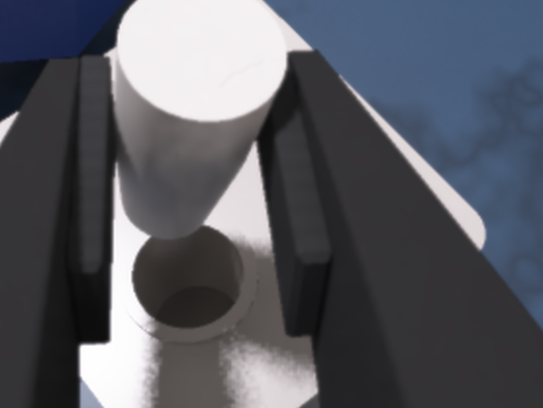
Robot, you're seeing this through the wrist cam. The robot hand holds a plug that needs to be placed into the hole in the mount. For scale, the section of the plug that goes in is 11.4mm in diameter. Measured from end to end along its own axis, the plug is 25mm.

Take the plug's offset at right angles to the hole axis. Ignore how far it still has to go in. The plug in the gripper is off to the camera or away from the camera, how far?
Away from the camera, 3 mm.

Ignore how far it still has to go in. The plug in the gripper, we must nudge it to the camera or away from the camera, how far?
To the camera, 3 mm.

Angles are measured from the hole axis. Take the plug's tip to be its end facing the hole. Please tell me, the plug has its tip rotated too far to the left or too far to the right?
Too far to the left.

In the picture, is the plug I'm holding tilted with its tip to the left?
Yes
